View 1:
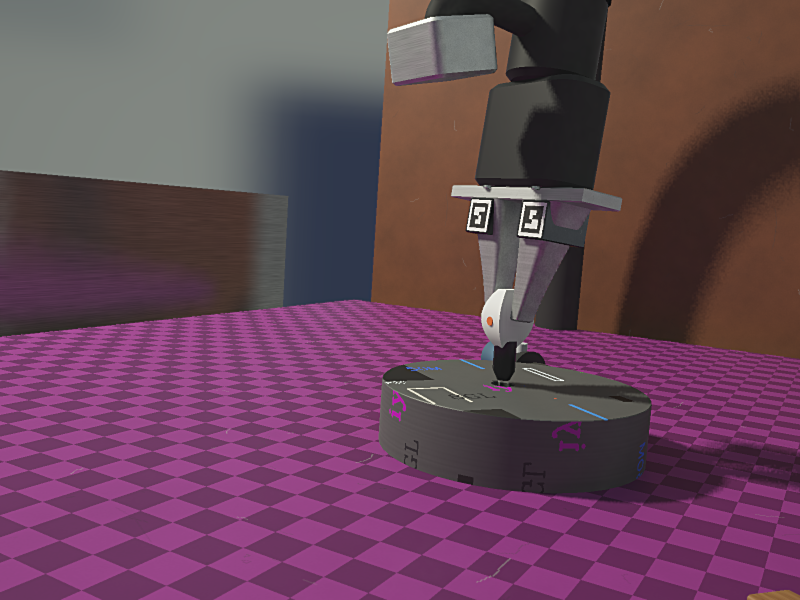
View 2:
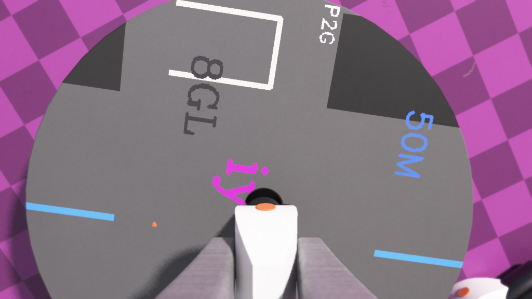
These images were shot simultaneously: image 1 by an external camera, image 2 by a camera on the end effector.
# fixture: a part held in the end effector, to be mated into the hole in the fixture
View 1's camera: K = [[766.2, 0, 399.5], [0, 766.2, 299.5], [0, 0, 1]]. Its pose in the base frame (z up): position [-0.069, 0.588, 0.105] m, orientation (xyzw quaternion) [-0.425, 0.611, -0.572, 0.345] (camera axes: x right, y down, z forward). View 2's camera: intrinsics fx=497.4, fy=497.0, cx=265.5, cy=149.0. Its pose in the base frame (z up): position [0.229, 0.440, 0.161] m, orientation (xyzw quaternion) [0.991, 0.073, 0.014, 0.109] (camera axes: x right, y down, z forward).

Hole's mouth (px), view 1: (502, 384)
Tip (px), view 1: (503, 379)
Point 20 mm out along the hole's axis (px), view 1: (506, 342)
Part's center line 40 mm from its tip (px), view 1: (509, 295)
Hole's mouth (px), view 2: (263, 207)
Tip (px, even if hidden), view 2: (263, 210)
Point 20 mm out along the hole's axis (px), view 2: (263, 235)
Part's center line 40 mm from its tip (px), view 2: (267, 279)
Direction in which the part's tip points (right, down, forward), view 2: [-0.03, -0.22, 0.98]
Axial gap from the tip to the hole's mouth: 0.0022 m
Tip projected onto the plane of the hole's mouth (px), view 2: (263, 207)
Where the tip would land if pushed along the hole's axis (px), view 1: (502, 384)

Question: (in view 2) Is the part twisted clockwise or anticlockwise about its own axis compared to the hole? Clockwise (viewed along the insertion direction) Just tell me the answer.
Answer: Anticlockwise

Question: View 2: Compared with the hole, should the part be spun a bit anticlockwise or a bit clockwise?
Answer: clockwise

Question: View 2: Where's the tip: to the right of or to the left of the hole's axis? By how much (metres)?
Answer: 0.0000 m

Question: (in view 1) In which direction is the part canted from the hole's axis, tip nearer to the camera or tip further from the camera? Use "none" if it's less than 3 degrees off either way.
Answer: none
